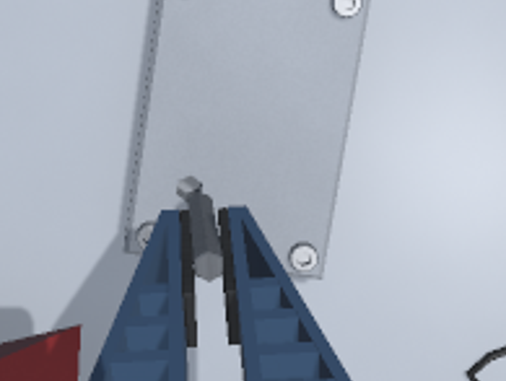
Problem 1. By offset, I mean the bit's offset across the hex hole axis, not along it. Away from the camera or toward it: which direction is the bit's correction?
Toward the camera.
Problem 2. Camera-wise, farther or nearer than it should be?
Farther
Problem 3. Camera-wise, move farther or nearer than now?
Nearer
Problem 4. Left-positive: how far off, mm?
-2 mm
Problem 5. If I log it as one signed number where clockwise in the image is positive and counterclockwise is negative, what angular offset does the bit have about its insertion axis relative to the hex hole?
-12°
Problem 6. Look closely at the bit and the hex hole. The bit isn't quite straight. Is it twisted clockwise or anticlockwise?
anticlockwise
